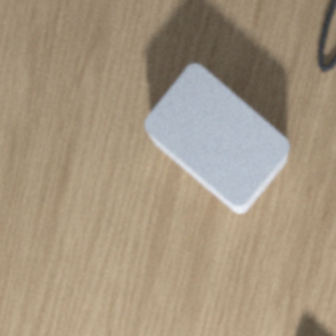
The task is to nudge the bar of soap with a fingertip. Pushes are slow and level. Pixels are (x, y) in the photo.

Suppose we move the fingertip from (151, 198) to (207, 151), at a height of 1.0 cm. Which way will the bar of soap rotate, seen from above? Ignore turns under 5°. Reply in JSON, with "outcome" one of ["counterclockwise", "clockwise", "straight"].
{"outcome": "straight"}
